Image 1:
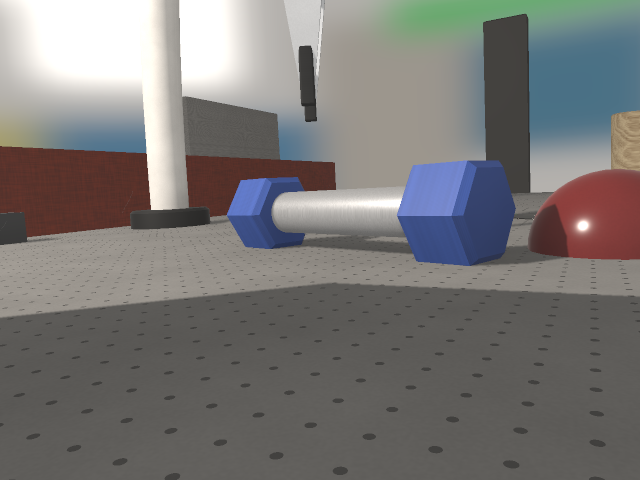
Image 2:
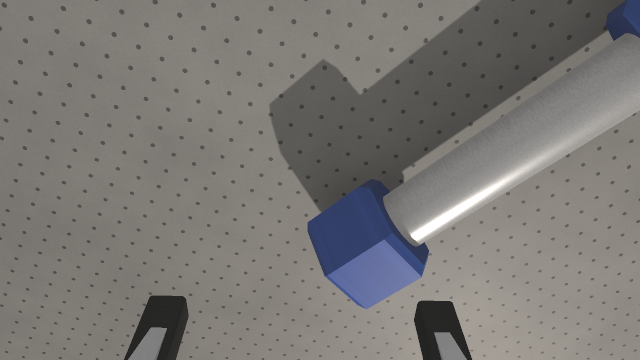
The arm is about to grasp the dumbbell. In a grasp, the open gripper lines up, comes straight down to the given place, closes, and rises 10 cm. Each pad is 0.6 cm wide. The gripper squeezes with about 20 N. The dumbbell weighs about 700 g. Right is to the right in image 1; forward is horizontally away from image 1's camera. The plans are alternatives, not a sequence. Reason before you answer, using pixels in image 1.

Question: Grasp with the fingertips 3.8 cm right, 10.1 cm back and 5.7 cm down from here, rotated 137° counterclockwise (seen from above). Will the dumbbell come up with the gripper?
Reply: Open fingertips: (351, 203) and (425, 196)
Their height above the table: 2.7 cm
Way in: clear.
The fingers overlap it by 0.6 cm from their tips.
They meet a corner or a slope.
That's too steep for friction to hold.
Answer: No.

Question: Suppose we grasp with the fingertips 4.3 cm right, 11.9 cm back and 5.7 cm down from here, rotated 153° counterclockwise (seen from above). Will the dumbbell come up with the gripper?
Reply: Open fingertips: (386, 203) and (428, 197)
Their height above the table: 2.7 cm
Way in: clear.
The fingers overlap it by 1.4 cm from their tips.
They meet a corner or a slope.
That's too steep for friction to hold.
Answer: No.

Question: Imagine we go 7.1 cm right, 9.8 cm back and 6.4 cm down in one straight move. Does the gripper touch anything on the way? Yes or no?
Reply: Path of the gripper's tip: (309, 113) to (460, 210)
Height above the table: 8.4 cm to 2.0 cm
After 9.8 cm, a finger hits the dumbbell at (430, 172).
Answer: Yes
